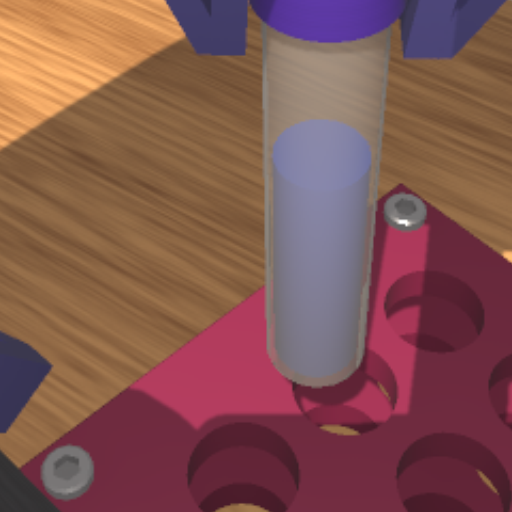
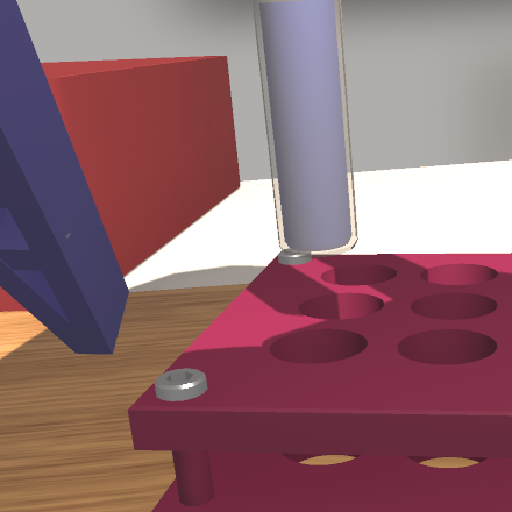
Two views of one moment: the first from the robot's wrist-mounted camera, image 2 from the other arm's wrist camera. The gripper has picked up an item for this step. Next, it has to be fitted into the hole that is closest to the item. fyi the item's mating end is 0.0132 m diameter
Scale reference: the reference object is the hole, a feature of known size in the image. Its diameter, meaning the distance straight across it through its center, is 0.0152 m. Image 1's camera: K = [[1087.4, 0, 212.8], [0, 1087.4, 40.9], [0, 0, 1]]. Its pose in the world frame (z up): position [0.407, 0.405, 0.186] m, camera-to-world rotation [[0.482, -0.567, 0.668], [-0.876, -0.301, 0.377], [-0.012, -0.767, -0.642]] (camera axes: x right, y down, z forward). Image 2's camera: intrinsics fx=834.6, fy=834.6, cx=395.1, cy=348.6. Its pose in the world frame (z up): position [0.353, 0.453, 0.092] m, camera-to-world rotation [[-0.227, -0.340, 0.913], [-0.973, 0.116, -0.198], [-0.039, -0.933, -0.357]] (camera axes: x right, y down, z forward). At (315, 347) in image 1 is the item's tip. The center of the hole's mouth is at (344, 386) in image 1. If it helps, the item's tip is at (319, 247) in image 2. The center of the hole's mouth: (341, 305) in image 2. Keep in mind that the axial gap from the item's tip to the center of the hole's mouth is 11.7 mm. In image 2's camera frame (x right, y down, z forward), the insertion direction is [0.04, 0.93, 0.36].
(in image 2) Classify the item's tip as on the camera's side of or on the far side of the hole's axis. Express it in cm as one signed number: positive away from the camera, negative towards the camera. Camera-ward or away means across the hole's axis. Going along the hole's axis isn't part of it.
-0.4
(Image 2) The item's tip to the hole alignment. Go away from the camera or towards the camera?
away
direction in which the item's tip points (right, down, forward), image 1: [0.04, 0.76, 0.65]
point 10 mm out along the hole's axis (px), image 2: (337, 250)
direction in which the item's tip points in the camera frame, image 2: [0.05, 0.92, 0.38]
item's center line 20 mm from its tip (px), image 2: (307, 124)
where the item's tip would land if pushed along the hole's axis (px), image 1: (311, 395)
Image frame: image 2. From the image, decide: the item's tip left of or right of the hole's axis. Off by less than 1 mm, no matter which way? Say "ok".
left
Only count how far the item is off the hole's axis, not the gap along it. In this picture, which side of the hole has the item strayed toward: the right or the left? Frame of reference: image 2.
It has strayed toward the left.
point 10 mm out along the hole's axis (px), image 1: (349, 345)
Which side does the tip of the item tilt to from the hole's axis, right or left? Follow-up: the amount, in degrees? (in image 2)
1 degree right
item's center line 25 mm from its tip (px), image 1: (319, 228)
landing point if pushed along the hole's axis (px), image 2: (324, 314)
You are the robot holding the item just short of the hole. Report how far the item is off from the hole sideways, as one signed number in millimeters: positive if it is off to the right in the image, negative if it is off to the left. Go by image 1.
-5 mm
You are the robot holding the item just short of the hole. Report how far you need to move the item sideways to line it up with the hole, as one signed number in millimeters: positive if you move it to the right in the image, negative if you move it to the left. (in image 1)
+5 mm
